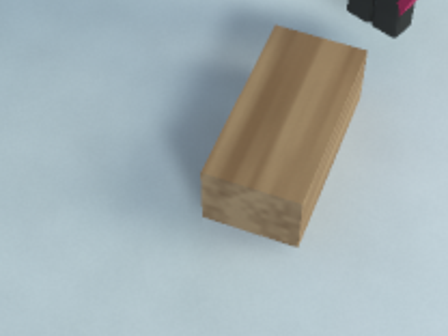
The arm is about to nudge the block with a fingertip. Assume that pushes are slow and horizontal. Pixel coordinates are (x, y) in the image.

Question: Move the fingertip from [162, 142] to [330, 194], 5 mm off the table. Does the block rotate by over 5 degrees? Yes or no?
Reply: Yes
